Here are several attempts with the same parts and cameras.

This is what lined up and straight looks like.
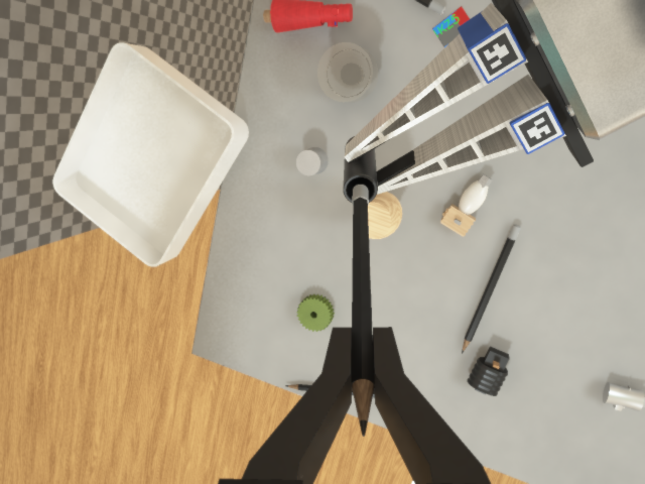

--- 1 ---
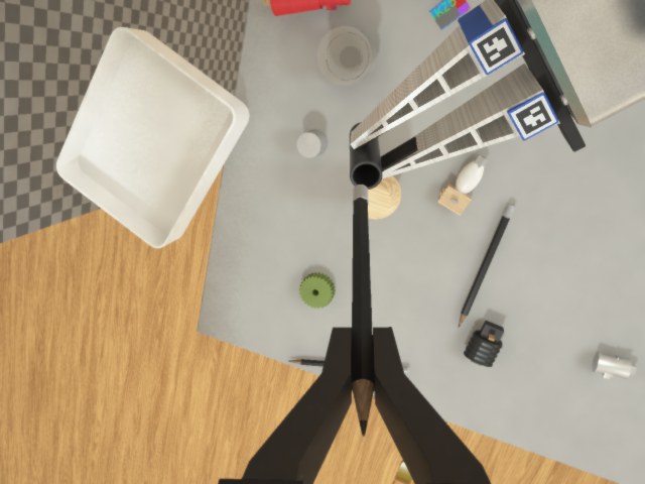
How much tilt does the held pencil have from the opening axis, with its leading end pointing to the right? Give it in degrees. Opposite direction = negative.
+1

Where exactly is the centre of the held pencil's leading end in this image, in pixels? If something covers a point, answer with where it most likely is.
(360, 190)

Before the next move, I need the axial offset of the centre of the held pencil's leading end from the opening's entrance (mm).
16 mm

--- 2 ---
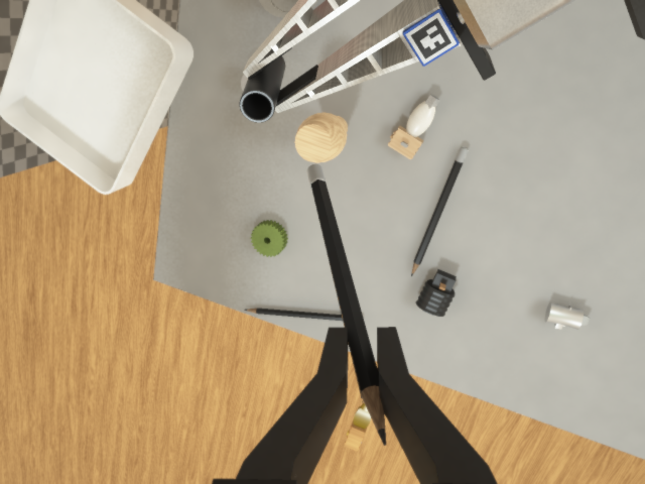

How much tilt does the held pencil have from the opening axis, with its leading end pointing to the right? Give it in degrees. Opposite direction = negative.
-11

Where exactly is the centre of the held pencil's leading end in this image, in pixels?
(314, 169)

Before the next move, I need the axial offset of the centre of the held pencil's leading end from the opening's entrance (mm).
18 mm

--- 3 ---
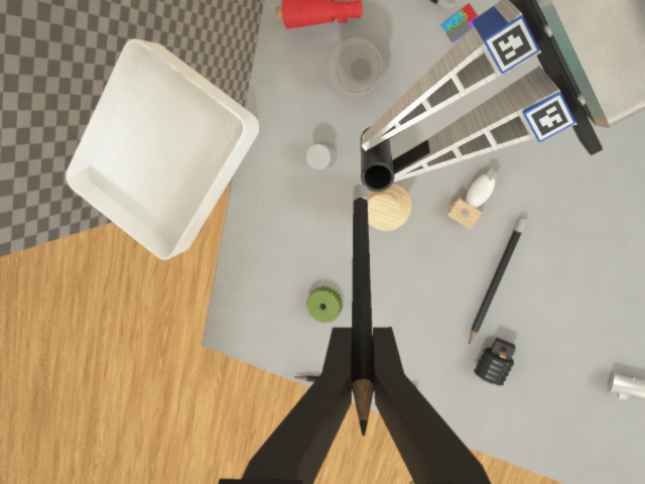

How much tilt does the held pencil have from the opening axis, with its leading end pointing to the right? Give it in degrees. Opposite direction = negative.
0

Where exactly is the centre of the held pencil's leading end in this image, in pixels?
(360, 190)

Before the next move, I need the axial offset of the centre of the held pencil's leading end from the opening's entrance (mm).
12 mm

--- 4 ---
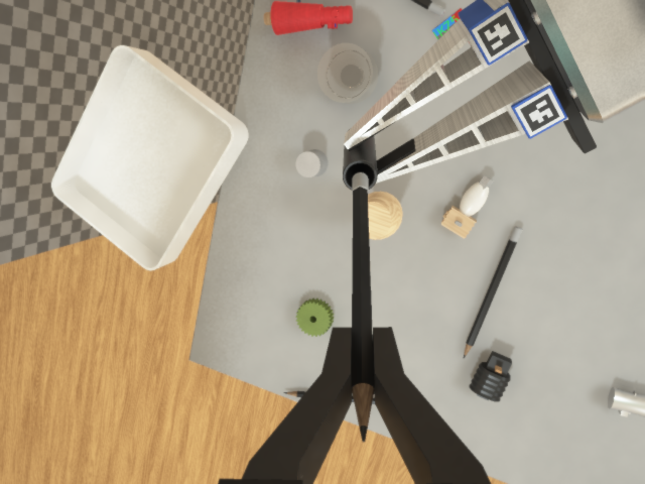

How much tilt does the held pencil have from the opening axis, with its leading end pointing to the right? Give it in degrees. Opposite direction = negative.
0

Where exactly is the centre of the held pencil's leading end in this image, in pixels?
(360, 178)

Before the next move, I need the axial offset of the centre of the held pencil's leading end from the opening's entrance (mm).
0 mm

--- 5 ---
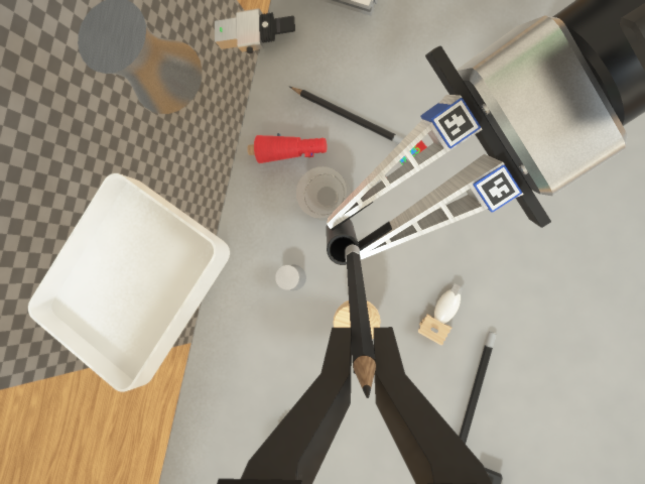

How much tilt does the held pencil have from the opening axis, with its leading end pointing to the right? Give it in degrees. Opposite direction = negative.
+2

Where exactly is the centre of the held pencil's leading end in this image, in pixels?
(352, 251)

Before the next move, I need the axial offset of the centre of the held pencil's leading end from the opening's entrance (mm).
3 mm

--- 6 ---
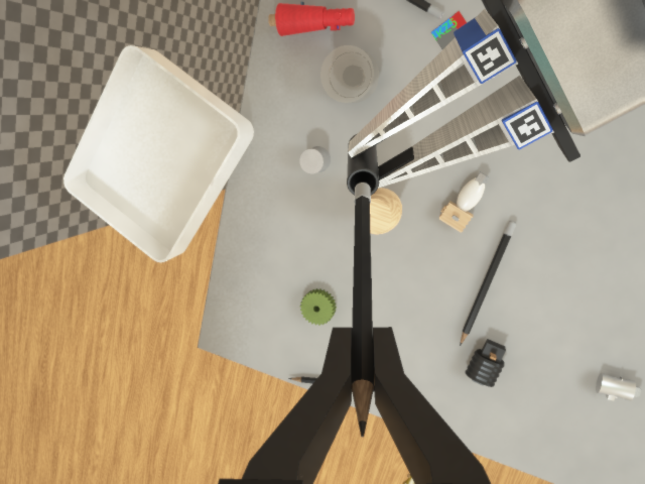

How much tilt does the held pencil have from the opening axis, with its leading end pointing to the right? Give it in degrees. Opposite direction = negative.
+1

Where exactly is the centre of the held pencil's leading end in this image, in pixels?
(362, 188)

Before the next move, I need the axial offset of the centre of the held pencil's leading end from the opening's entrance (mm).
17 mm

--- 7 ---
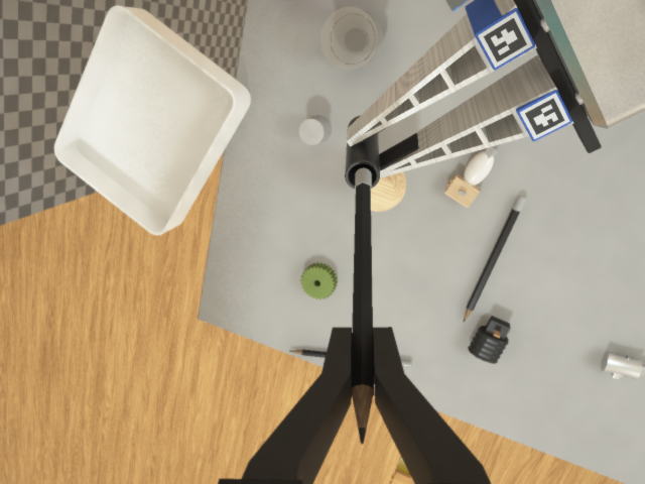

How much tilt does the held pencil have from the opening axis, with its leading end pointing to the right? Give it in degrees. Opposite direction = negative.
0

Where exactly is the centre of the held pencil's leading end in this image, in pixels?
(363, 173)

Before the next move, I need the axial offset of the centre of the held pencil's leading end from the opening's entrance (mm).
1 mm
